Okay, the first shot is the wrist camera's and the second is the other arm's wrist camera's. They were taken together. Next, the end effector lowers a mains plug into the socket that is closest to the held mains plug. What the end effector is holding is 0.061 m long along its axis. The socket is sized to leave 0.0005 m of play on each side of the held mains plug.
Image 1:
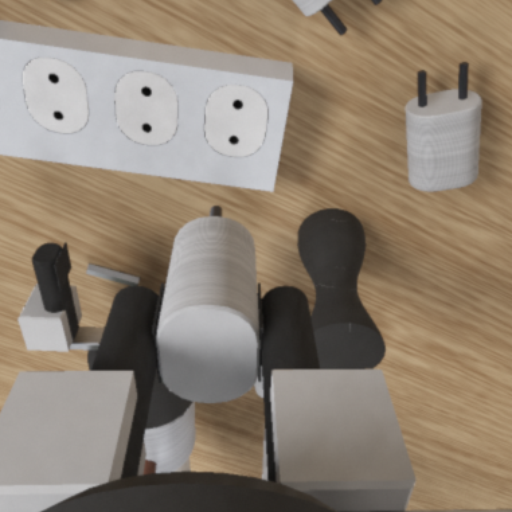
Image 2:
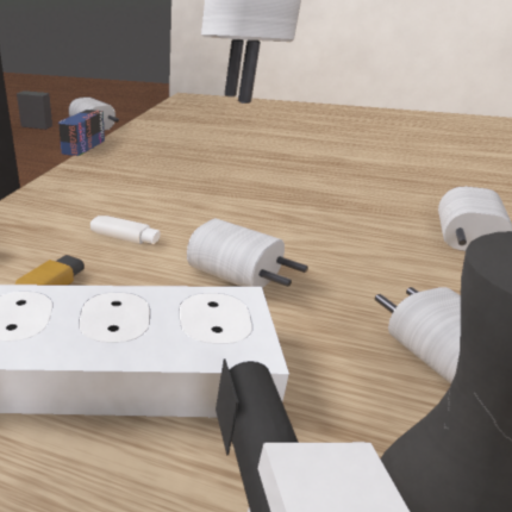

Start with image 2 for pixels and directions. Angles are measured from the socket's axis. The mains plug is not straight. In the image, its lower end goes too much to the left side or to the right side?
left

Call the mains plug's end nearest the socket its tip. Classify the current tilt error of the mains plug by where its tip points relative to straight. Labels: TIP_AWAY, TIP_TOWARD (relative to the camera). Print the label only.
TIP_TOWARD

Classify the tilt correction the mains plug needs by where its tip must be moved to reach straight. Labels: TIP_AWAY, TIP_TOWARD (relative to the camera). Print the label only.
TIP_AWAY

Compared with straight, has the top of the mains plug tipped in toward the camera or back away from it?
It has tipped 6.8 degrees back away from the camera.
